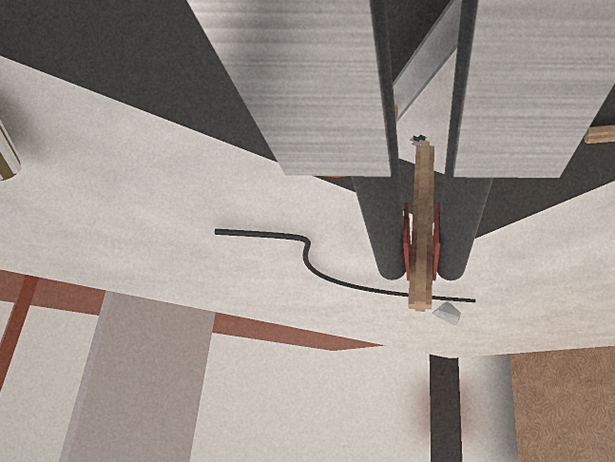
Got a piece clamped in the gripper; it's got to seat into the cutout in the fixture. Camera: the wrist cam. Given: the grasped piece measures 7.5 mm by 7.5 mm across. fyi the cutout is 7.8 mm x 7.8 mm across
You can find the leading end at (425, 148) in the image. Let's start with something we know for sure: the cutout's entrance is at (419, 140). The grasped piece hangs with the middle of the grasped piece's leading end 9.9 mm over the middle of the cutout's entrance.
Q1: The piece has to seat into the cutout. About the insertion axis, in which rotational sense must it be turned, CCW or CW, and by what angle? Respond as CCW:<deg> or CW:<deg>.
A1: CW:31.5
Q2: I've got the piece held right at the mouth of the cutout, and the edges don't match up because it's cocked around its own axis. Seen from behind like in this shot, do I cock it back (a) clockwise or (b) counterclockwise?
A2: a
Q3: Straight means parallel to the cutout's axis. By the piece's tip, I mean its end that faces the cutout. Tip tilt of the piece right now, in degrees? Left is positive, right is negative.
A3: -1.9°
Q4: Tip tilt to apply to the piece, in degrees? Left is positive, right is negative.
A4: +1.9°
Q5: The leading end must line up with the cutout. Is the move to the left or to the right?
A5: Left
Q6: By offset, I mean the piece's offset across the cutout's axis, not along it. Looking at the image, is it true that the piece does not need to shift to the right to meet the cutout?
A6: Yes
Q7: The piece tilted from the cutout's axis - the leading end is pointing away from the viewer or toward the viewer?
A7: Away
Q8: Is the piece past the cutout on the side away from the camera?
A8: No
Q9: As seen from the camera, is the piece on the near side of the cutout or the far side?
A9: near
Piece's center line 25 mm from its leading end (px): (423, 195)
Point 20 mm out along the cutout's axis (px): (419, 180)
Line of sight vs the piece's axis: 42.5°
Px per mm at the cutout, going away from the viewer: 1.5
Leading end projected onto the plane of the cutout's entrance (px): (424, 129)
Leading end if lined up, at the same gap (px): (419, 160)
